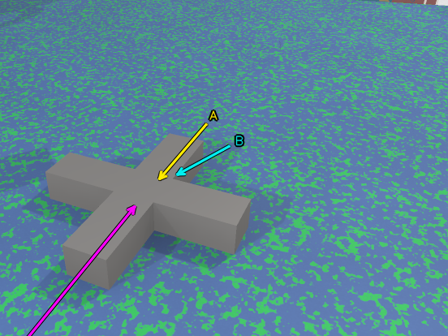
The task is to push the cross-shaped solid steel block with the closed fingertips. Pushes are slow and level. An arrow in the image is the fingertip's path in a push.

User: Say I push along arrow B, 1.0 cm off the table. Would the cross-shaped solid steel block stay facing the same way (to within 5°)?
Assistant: No.
